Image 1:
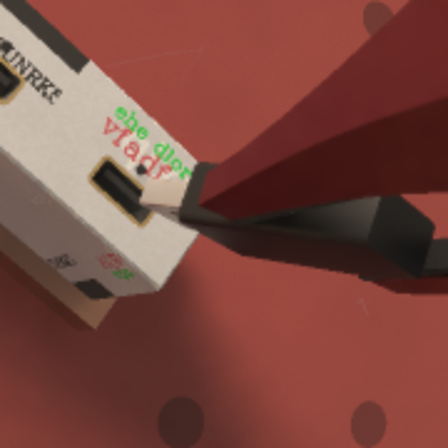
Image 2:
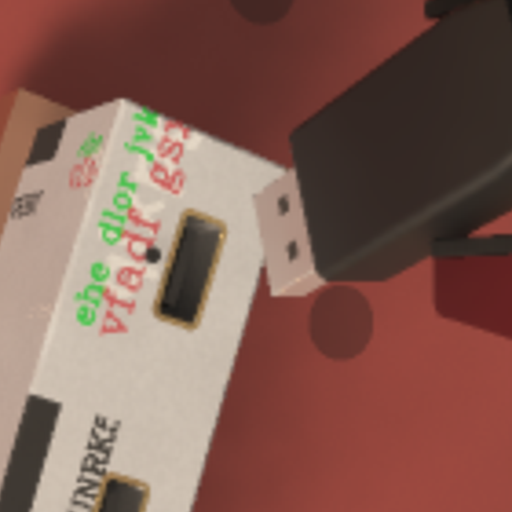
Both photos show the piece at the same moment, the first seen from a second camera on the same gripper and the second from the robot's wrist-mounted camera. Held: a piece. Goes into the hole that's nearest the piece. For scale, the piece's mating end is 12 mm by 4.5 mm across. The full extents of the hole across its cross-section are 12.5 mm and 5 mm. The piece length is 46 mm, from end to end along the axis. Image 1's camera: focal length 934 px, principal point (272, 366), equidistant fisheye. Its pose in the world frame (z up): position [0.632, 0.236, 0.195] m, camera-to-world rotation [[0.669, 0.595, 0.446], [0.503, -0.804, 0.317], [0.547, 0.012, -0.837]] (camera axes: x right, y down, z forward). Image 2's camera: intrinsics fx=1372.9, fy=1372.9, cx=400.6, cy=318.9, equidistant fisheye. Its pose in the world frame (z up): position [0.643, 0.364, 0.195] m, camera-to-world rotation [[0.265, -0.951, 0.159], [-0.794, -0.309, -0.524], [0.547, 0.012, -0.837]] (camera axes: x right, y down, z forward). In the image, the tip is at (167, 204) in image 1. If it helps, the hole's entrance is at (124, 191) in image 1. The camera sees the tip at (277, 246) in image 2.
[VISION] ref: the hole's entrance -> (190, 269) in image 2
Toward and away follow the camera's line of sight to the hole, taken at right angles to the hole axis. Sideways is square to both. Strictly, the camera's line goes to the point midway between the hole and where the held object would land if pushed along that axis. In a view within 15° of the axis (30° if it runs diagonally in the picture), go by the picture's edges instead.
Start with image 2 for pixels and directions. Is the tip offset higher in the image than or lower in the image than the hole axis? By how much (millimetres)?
higher, 2.1 mm
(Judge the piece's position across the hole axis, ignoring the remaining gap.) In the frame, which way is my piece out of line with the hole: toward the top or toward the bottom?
top
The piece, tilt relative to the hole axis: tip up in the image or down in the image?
down
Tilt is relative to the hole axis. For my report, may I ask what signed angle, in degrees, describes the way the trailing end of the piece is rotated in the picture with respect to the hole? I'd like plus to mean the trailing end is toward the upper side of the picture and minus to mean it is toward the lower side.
+18°
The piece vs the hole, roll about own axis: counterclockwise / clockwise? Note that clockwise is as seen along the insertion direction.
counterclockwise
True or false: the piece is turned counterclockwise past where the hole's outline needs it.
True
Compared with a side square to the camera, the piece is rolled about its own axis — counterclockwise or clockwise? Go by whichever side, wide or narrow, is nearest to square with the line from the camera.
clockwise
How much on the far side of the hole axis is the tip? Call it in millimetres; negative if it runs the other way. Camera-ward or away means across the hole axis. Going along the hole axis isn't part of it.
3.9
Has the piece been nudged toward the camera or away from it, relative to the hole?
Away from it
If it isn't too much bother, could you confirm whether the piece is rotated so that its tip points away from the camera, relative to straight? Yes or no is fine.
No
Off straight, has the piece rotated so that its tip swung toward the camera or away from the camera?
Toward the camera
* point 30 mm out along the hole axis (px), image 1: (206, 161)
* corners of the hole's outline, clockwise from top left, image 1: (106, 158), (156, 204), (141, 225), (90, 179)
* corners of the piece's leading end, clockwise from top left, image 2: (251, 196), (284, 197), (304, 296), (270, 297)
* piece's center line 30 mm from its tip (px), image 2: (442, 138)
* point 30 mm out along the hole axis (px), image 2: (312, 263)
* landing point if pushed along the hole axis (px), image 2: (218, 250)
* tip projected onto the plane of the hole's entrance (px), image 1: (128, 216)
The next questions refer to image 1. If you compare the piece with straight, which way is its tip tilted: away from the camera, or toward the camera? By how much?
Toward the camera, 11 degrees
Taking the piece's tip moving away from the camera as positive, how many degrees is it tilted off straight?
-11°
